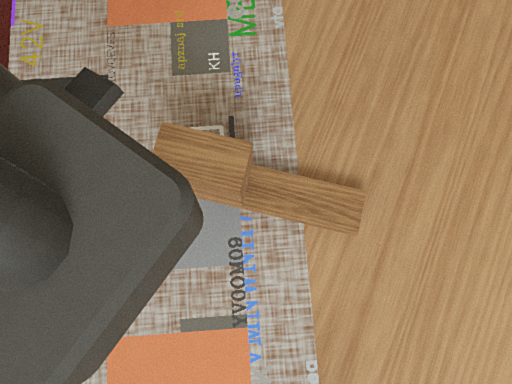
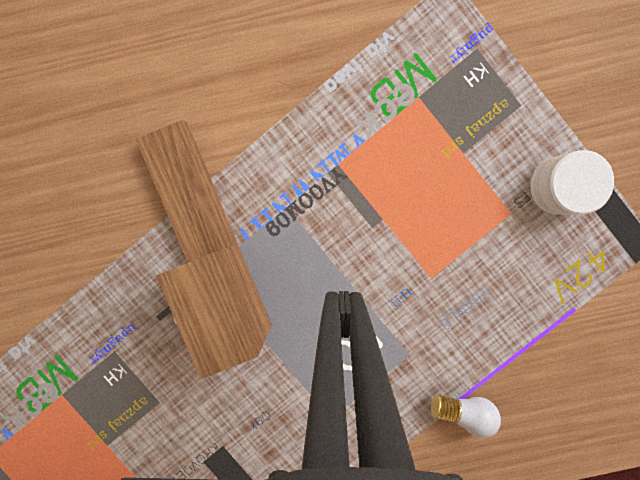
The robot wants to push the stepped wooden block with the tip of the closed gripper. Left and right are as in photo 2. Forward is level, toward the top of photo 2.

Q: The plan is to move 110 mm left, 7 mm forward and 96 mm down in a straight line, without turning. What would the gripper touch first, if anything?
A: The stepped wooden block
